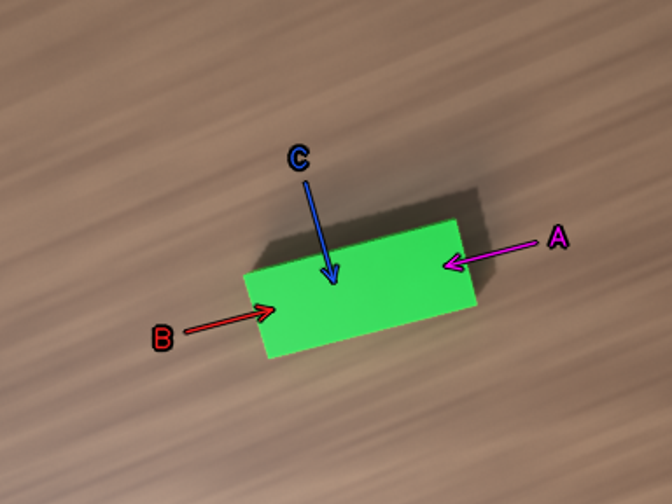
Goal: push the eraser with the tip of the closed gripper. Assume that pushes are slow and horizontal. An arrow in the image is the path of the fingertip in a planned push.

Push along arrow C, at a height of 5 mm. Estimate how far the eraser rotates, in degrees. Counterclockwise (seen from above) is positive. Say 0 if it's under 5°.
21
